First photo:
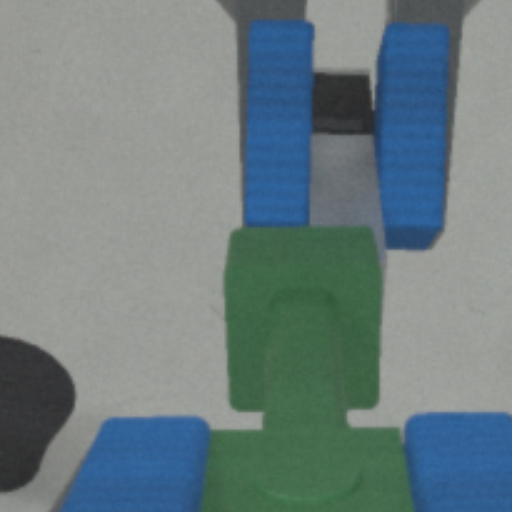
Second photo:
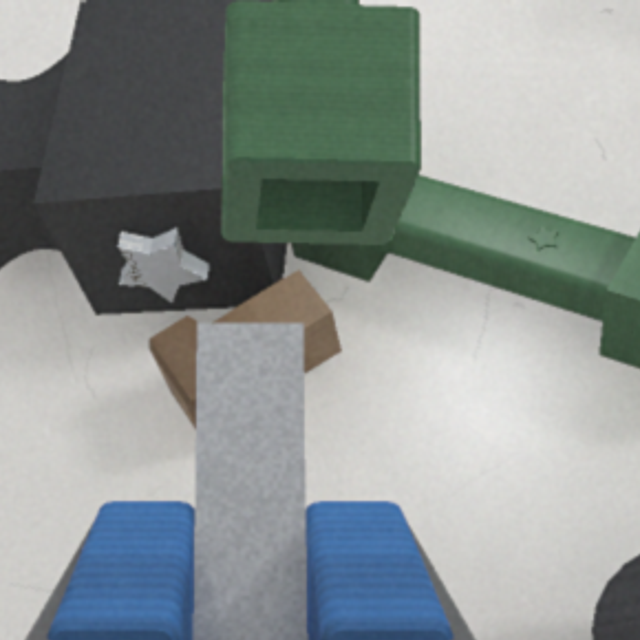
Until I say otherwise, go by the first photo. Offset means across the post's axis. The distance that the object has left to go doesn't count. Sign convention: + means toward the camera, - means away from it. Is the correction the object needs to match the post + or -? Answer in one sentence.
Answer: The correction is -.
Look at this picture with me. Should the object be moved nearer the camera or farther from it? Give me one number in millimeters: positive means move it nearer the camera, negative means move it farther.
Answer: -7.0 mm
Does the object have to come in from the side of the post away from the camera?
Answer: No
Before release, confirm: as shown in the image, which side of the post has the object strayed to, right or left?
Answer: Left
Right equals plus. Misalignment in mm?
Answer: -6.3 mm
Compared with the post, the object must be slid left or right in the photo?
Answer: Right
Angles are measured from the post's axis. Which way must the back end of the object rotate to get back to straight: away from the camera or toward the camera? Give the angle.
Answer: Away from the camera, 9°
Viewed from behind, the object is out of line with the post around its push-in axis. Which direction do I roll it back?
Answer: Clockwise
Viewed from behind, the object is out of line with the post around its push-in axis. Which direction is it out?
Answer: Counterclockwise
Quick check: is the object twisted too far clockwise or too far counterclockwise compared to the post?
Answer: counterclockwise
